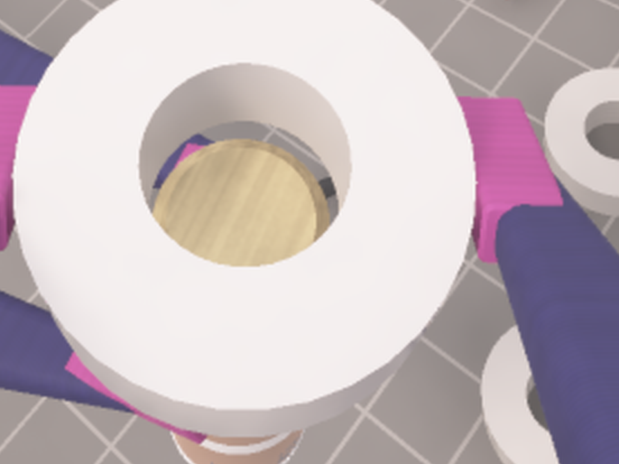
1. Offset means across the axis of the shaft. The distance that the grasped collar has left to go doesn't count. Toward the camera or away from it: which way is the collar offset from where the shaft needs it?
Away
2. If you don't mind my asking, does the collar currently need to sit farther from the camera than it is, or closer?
closer
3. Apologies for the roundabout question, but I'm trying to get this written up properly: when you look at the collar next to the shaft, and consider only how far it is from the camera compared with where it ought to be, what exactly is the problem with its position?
It's too far from the camera
